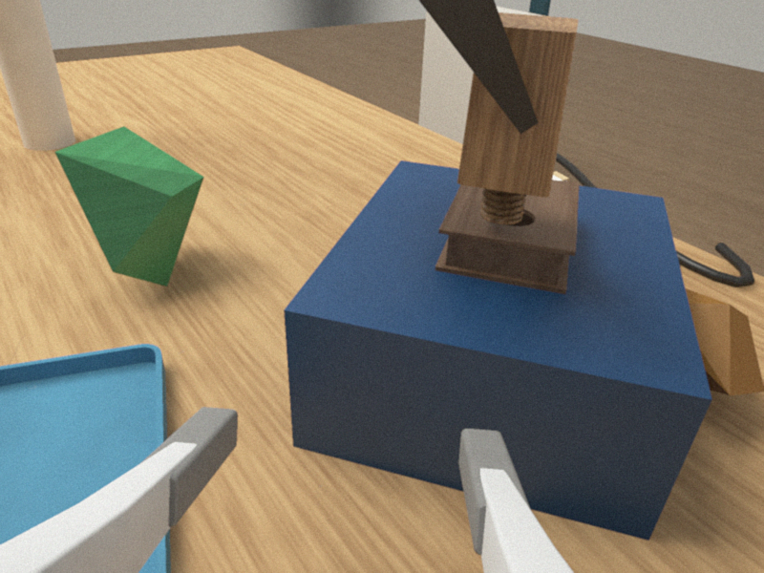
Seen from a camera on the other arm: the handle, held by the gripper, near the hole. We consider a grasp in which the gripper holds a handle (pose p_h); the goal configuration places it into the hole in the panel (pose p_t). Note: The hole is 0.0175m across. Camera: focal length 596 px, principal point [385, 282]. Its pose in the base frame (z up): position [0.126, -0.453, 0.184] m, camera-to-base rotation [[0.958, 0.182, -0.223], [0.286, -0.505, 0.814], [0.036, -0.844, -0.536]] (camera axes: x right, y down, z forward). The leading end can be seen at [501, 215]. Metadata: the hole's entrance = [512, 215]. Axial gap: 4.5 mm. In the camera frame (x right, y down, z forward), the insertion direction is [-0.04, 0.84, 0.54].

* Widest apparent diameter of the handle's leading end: 40 px
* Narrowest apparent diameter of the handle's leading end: 17 px
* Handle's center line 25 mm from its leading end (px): [511, 150]
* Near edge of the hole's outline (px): [511, 225]
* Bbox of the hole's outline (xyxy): [489, 206, 535, 226]
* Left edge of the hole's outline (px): [489, 212]
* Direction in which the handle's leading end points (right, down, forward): [-0.04, 0.84, 0.54]
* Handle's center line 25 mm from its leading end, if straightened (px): [511, 150]
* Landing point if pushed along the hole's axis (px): [499, 226]

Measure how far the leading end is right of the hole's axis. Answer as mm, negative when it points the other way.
-4.2

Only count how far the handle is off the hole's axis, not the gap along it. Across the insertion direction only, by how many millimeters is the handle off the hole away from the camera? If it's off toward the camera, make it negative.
-10.9 mm

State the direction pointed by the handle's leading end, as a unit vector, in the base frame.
[0.00, 0.00, -1.00]

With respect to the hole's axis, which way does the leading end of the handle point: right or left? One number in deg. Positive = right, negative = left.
0.0

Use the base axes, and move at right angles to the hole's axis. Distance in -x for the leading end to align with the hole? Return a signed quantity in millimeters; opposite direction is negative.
-3.7

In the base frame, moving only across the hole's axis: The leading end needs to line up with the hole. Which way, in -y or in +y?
+y
